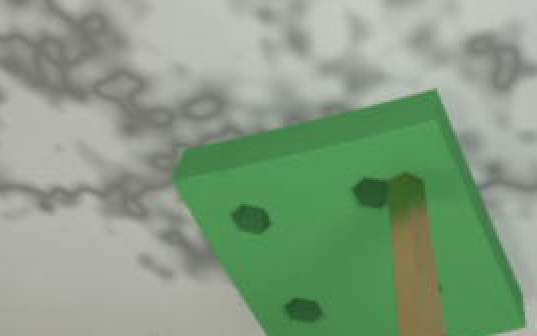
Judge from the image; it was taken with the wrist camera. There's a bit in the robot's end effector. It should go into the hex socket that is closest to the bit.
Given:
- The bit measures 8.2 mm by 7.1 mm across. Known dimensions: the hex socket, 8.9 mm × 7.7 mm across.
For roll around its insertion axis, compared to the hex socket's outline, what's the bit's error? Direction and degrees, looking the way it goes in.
Clockwise 18.6°
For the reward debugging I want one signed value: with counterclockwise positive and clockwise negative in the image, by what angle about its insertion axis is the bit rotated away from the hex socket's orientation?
-18.6°
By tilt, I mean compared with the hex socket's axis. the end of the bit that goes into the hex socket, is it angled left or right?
left
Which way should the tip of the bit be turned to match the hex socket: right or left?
Right
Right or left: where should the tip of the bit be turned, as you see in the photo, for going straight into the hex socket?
right
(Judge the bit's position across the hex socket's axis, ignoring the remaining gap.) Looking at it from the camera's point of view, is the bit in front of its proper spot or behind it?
front
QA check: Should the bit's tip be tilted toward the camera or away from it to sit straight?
The tip should be tilted 5.1° toward the camera.
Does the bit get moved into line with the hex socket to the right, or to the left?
left
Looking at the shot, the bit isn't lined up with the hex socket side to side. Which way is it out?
Right
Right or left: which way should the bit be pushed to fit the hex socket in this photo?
It should be pushed to the left.
